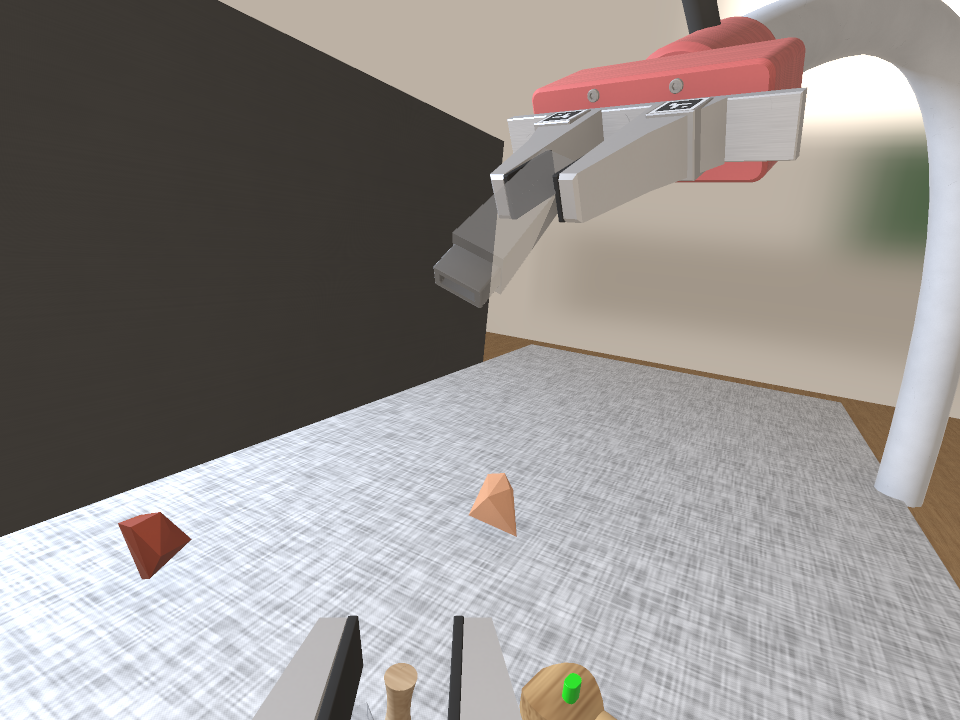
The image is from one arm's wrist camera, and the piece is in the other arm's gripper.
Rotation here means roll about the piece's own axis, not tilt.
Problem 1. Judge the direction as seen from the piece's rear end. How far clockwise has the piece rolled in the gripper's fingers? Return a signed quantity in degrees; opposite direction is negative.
-26
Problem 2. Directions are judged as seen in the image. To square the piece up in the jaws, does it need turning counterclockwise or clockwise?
counterclockwise
